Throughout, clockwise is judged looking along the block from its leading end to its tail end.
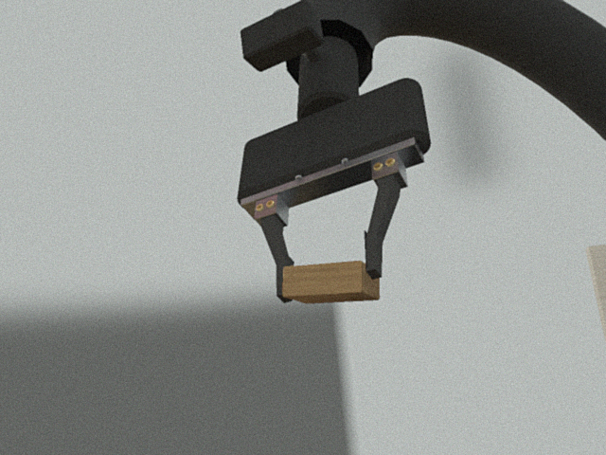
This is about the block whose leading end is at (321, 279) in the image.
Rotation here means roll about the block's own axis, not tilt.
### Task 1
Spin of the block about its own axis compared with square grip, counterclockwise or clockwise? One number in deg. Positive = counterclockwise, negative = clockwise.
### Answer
-11
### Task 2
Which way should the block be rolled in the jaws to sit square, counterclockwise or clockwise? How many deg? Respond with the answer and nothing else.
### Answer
11 degrees counterclockwise
